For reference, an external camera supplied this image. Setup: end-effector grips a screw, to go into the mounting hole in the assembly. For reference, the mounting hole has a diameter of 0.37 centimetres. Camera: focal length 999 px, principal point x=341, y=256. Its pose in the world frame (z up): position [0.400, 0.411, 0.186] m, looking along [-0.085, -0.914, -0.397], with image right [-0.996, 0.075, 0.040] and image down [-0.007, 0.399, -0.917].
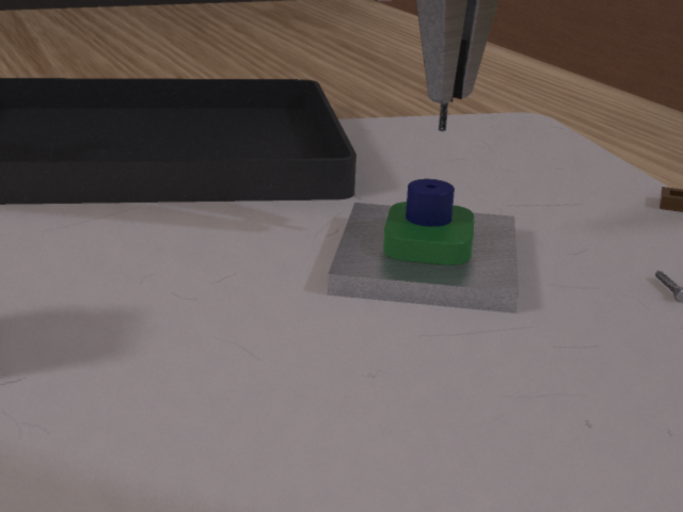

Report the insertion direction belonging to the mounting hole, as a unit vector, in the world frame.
[0.00, 0.00, -1.00]

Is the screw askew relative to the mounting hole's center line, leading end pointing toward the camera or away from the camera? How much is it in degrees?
Hard to tell from this view: probably between 5° toward and 24° away. A closer look or another angle would help.

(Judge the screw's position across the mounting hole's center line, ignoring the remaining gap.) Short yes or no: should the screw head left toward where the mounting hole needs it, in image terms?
Yes

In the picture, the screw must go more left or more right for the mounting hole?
More left

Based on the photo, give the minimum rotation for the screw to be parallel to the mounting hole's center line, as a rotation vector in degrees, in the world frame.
[0, 0, 0]

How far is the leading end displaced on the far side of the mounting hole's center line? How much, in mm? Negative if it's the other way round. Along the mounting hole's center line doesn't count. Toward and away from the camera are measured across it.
8.2

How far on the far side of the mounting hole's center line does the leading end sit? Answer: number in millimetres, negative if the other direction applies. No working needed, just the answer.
8.2

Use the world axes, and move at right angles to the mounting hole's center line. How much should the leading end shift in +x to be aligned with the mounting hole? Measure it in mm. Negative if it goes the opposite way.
3.8

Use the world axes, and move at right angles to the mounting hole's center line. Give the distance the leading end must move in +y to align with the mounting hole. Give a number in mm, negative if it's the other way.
7.6

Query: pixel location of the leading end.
x=442, y=130

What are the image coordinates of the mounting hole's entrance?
x=431, y=186

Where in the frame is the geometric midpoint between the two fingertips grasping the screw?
x=450, y=99

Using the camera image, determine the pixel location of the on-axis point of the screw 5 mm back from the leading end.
x=443, y=117

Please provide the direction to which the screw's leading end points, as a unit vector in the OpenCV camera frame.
[-0.04, 0.92, 0.40]

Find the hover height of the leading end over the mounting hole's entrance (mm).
18.7

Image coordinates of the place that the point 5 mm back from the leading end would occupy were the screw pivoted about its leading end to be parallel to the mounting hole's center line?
x=443, y=117

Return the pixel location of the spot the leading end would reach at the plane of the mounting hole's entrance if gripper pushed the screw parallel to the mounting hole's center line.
x=438, y=179

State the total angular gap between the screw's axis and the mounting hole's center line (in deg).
0
